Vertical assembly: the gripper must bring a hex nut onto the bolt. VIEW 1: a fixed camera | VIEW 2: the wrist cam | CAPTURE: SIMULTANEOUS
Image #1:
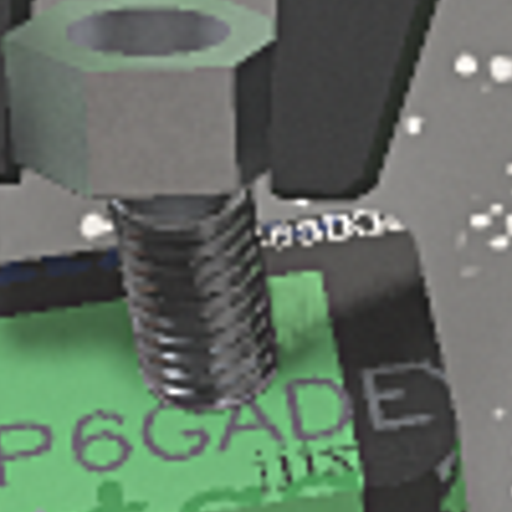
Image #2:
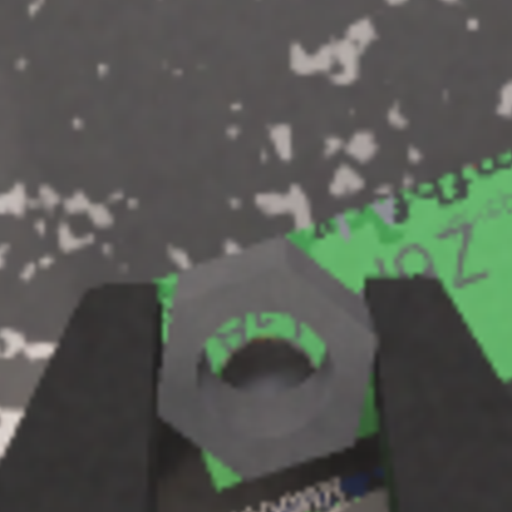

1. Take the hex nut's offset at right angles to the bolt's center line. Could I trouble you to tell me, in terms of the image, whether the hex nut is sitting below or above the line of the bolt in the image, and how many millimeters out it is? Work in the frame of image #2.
Above, 5.4 mm

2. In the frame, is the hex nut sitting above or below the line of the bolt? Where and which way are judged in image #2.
Above

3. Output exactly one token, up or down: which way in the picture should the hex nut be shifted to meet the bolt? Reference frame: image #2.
down

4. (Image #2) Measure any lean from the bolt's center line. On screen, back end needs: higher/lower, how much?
Higher, 21.9°

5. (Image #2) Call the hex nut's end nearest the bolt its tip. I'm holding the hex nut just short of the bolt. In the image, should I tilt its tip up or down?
Down
